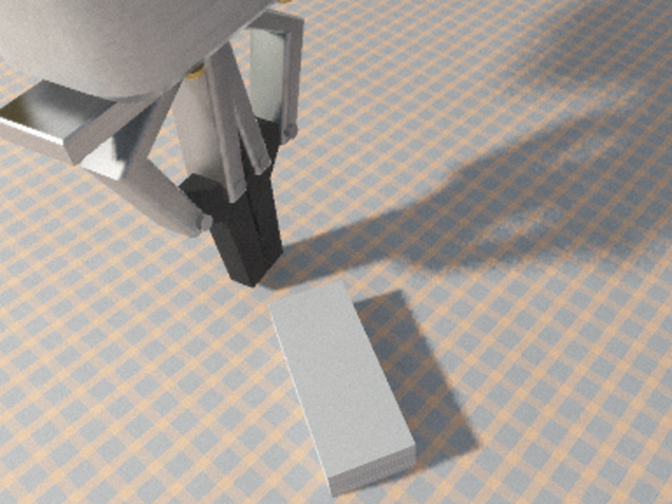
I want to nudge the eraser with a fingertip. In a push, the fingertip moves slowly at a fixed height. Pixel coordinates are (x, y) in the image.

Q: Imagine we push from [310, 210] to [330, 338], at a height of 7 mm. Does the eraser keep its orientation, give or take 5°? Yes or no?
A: Yes
